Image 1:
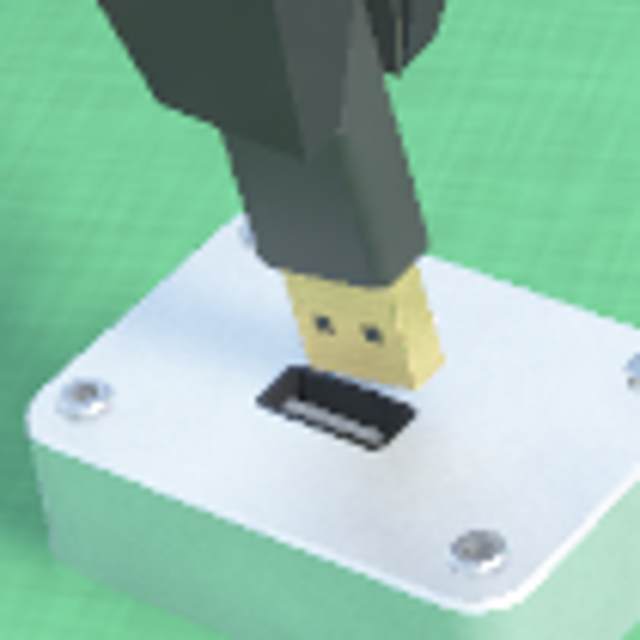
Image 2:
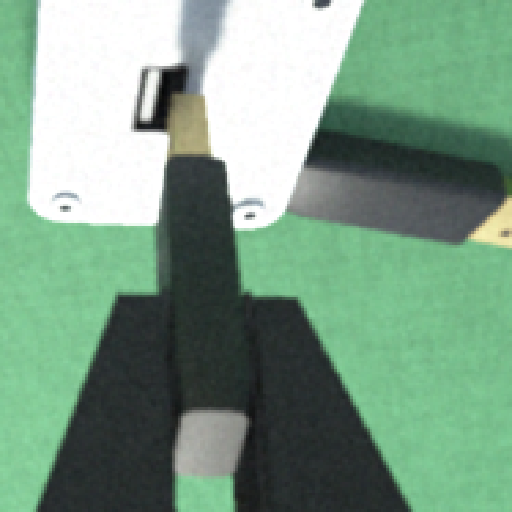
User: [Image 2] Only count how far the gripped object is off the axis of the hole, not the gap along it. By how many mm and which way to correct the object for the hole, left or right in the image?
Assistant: 3 mm left
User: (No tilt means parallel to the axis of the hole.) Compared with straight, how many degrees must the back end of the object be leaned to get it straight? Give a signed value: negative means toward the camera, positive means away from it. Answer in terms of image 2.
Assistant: +8°
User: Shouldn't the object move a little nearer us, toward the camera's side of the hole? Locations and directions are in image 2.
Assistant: Yes
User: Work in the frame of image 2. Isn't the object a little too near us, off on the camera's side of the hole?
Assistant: No
